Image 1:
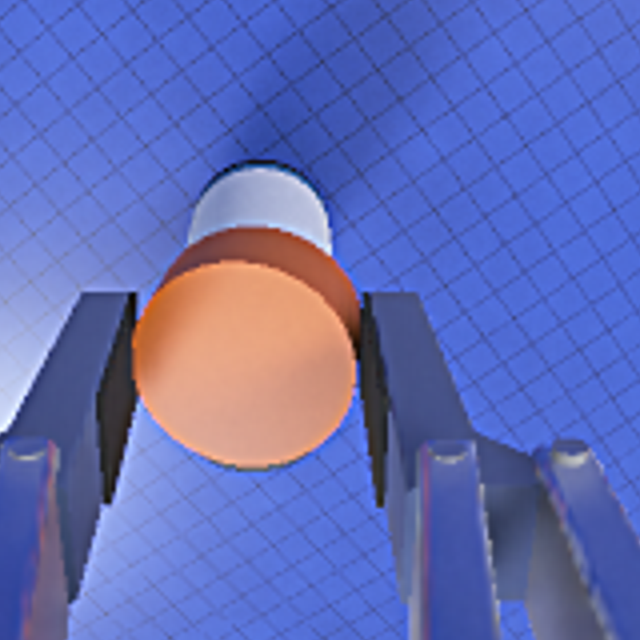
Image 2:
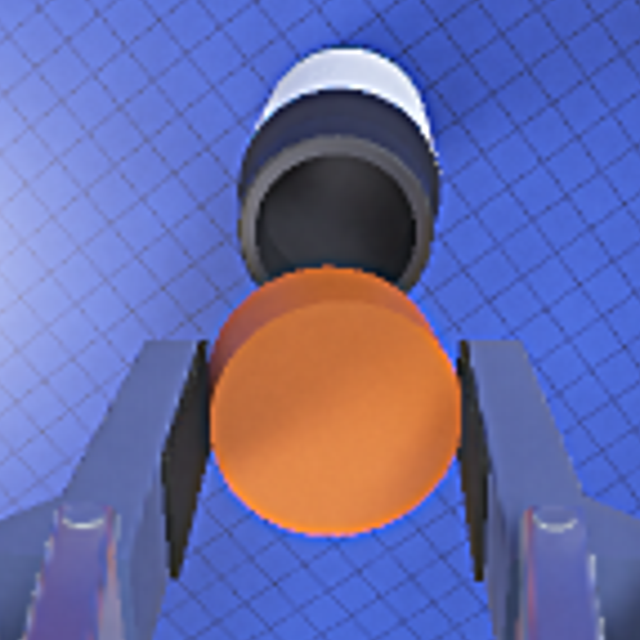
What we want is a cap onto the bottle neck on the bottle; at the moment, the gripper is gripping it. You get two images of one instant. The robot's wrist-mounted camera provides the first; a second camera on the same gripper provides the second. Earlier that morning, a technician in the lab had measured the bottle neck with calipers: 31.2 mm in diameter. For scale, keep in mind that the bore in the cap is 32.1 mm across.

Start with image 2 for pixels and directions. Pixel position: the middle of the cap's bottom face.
[324, 379]
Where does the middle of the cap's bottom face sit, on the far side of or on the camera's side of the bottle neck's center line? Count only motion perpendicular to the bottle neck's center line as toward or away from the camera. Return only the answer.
Far side
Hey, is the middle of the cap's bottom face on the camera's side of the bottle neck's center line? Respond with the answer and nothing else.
No
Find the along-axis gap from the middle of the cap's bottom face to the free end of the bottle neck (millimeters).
9.2 mm
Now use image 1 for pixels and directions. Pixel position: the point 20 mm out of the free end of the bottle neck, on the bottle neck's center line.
[249, 460]
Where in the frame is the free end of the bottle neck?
[251, 405]
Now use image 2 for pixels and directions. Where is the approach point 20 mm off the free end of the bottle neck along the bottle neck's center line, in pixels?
[332, 269]
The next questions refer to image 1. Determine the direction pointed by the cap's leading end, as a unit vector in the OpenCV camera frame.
[0.14, -0.38, 0.92]
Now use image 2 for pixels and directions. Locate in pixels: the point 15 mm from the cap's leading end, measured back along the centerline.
[336, 417]
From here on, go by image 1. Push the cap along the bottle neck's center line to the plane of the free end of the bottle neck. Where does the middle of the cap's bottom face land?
[259, 303]
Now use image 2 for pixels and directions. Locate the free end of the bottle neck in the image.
[335, 233]
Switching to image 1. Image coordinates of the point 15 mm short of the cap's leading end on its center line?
[244, 362]
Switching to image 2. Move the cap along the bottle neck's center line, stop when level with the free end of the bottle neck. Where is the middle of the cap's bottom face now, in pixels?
[326, 358]
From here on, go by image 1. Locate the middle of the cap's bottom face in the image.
[258, 324]
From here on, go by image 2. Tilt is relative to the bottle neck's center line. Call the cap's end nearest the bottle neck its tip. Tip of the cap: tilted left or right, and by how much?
Left by 8.0°
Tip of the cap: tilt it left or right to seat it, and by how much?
Right by 8.0°
